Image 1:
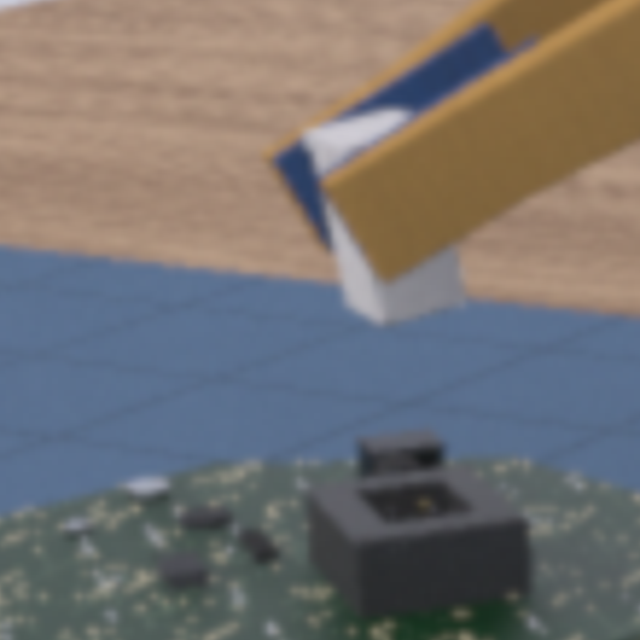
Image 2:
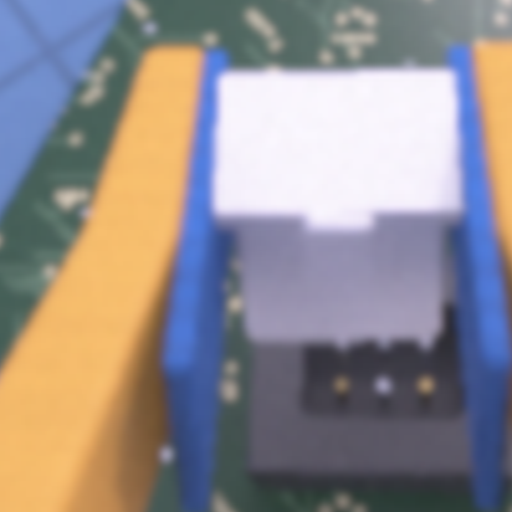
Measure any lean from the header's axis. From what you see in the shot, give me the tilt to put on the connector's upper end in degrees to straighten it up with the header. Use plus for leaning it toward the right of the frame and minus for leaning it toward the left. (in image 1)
8.7°

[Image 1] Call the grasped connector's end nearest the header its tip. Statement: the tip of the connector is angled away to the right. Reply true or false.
true

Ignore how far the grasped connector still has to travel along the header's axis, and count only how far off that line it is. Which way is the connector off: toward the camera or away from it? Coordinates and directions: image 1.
Toward the camera, 2.4 mm.

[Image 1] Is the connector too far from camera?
No

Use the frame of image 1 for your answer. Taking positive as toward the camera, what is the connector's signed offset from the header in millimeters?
+2.4 mm
